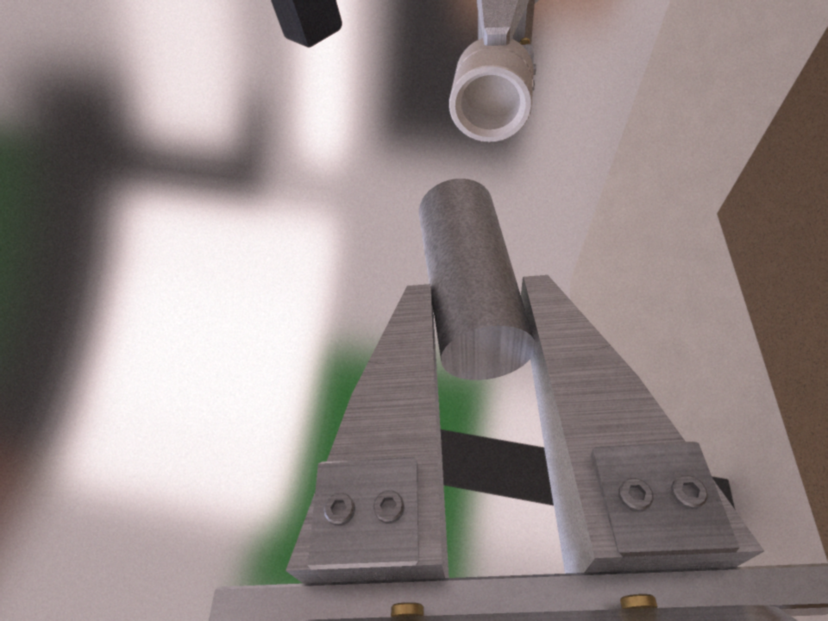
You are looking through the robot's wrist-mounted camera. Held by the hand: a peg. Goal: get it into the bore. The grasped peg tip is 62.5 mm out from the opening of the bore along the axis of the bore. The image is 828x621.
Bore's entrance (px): (489, 106)
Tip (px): (455, 209)
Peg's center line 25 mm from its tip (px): (469, 271)
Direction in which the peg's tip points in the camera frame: [-0.09, -0.77, 0.63]
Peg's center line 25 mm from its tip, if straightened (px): (444, 273)
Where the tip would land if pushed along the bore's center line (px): (475, 94)

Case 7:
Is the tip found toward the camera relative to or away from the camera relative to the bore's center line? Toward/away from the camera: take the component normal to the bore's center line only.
Toward

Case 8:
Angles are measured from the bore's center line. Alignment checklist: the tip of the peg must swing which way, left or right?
right

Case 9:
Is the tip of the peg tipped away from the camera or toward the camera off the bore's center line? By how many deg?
3 degrees away
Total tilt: 15 degrees
